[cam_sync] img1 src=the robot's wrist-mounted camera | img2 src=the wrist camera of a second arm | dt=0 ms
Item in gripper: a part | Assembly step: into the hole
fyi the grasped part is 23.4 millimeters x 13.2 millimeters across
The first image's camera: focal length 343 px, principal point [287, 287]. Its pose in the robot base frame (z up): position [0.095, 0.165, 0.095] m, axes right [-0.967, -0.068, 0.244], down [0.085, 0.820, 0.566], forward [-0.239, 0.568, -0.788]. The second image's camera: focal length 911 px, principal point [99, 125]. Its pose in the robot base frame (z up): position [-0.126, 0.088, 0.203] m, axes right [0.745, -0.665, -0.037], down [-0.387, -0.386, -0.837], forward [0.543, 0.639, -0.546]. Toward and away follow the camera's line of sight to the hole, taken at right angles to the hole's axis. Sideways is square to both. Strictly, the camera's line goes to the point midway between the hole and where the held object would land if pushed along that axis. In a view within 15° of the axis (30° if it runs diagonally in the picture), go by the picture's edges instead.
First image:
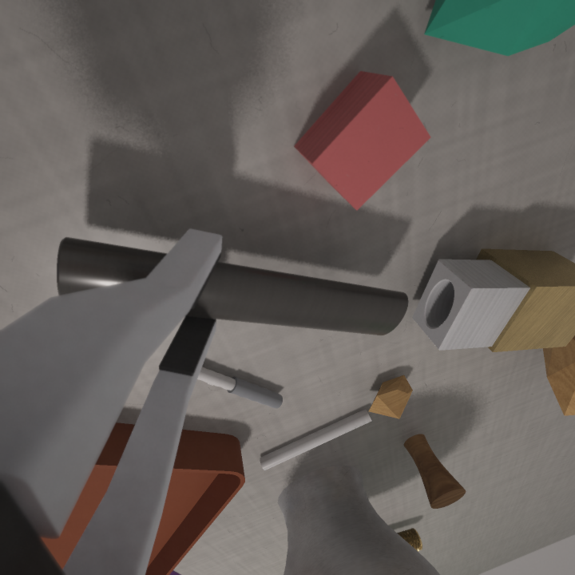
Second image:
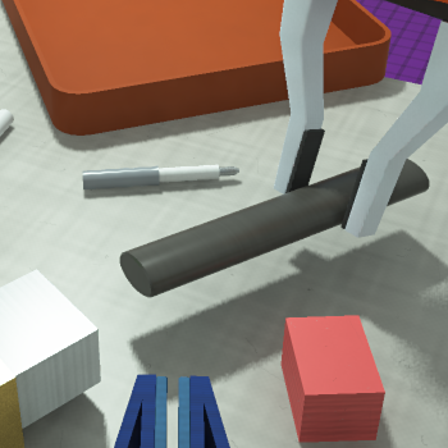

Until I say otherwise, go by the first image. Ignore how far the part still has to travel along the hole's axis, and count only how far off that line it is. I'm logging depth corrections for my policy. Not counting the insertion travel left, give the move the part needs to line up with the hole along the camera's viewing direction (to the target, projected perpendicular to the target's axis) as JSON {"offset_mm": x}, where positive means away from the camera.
{"offset_mm": 3.6}
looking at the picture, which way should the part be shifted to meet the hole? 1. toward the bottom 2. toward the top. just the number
2
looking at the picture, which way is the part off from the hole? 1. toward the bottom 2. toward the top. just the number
1
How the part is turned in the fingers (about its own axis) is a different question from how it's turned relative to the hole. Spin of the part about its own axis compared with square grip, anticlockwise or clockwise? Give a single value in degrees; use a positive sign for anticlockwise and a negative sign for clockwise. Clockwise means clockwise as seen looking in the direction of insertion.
-11
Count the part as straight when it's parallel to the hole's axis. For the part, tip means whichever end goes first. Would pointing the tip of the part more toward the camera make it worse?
No
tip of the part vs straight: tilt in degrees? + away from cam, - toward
+6°
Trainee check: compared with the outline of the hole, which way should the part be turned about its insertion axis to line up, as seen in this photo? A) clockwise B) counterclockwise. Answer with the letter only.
B
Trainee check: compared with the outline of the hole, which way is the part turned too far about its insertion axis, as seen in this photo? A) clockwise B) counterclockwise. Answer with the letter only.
A
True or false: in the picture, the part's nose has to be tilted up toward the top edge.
True
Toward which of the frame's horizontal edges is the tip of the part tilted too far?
Toward the bottom edge
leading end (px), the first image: [391, 314]
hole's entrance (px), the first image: [438, 304]
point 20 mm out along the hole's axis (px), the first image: [398, 305]
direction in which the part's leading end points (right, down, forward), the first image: [0.92, 0.13, 0.38]
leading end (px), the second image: [134, 275]
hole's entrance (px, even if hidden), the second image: [69, 324]
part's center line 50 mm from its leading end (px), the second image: [263, 227]
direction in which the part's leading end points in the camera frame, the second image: [-0.89, 0.27, -0.36]
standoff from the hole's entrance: 26.3 mm
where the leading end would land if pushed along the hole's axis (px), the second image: [67, 311]
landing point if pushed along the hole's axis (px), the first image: [444, 312]
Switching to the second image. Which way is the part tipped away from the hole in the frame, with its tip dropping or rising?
rising
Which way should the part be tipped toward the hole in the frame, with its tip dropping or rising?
dropping
